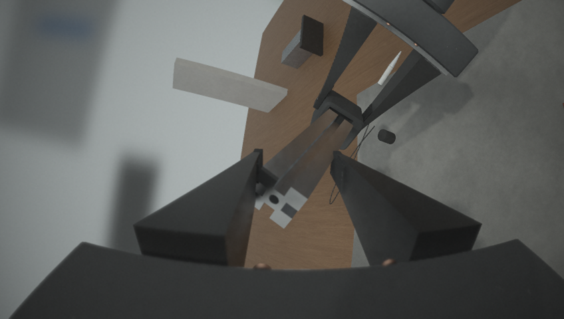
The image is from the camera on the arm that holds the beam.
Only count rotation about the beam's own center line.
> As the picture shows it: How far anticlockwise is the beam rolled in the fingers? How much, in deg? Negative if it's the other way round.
-26
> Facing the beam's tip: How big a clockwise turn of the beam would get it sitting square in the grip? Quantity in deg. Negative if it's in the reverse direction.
26
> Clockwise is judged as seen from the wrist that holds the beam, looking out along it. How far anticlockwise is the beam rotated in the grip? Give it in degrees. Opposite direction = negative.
-26
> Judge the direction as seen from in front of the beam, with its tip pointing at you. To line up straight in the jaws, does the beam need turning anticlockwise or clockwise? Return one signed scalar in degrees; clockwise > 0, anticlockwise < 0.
26
